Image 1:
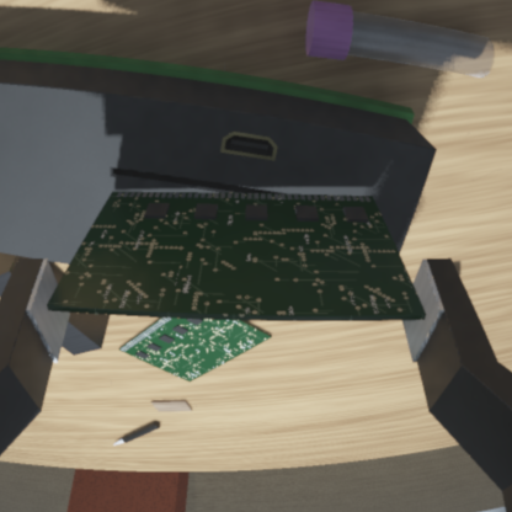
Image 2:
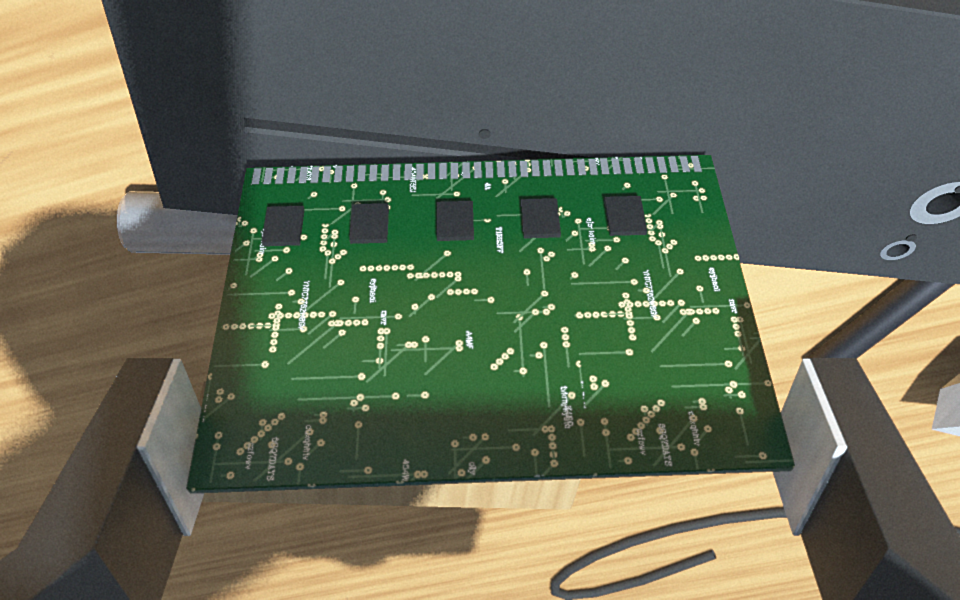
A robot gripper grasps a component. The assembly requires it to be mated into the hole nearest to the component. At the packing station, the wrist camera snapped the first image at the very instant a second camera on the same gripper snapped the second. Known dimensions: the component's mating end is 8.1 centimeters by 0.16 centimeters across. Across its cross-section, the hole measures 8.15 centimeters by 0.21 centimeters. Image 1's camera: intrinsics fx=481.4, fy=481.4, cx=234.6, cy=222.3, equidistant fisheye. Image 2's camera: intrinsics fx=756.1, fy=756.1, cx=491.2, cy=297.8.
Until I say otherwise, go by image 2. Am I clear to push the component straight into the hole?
No. Turn the component 9 deg clockwise, as seen from its tail end. Then push it straight in.
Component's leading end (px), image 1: [241, 195]
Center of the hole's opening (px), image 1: [241, 190]
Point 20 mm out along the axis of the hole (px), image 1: [241, 221]
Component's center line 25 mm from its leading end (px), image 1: [239, 236]
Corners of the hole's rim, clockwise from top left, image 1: [116, 169], [362, 206], [360, 212], [116, 175]
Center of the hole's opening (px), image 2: [480, 151]
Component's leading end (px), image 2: [480, 163]
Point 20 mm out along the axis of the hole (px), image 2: [480, 240]
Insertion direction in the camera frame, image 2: [-0.01, -0.83, 0.56]
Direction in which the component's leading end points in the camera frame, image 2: [-0.04, -0.83, 0.55]
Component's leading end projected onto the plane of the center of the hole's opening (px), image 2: [480, 151]
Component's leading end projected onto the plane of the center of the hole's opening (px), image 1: [241, 190]
